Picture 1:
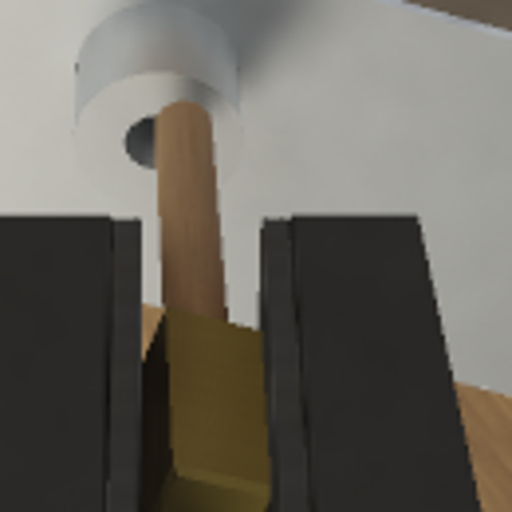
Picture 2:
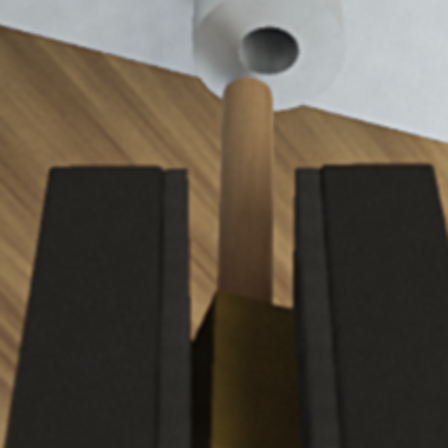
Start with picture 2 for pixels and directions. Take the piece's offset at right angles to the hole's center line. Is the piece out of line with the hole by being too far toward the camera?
No

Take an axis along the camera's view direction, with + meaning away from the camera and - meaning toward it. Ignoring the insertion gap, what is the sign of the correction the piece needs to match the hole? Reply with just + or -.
-

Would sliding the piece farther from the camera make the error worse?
Yes

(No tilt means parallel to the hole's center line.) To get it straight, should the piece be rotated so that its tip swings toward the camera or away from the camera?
Away from the camera

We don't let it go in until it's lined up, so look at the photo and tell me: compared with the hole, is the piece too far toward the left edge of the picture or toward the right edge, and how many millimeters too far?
Toward the left edge, 2.0 mm

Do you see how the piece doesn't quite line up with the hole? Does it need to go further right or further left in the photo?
It needs to go further right.
